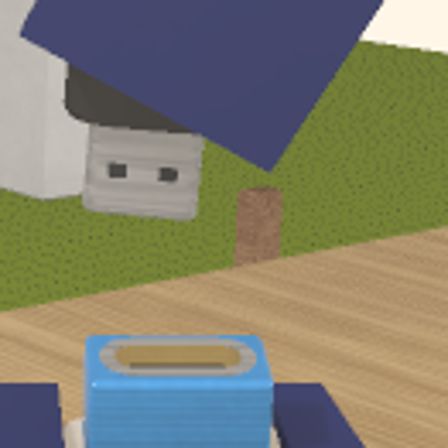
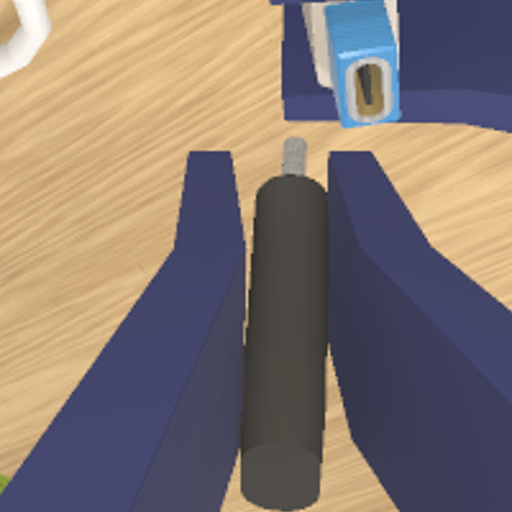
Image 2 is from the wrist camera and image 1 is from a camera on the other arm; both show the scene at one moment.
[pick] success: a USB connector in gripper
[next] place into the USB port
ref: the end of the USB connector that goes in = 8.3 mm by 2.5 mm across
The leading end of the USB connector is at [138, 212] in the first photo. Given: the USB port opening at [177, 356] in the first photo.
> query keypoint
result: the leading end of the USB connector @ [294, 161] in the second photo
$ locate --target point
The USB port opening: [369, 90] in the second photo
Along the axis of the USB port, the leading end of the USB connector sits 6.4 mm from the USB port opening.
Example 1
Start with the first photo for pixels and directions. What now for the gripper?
Swing the USB connector's back end 3 degrees left and 10 degrees closer to the camera, pivoting on its tip. Twist it 6 degrees counterclockwise, as seen from its back end. Shift the USB connector 3.2 mm right and 9.2 mm closer to the camera. Then push it straight in.

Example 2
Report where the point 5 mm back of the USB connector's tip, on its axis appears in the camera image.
[144, 146]

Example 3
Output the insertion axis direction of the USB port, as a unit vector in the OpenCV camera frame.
[0.00, 0.92, 0.39]

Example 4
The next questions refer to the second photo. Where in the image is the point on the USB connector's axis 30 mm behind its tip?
[283, 401]

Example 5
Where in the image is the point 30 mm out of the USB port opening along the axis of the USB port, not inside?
[427, 322]

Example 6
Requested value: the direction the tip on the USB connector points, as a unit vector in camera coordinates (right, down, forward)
[0.10, -0.65, 0.76]

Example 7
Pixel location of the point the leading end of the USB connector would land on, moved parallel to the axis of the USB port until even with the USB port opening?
[285, 116]

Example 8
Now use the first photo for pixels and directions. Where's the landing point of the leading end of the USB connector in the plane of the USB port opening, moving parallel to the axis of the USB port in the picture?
[135, 290]
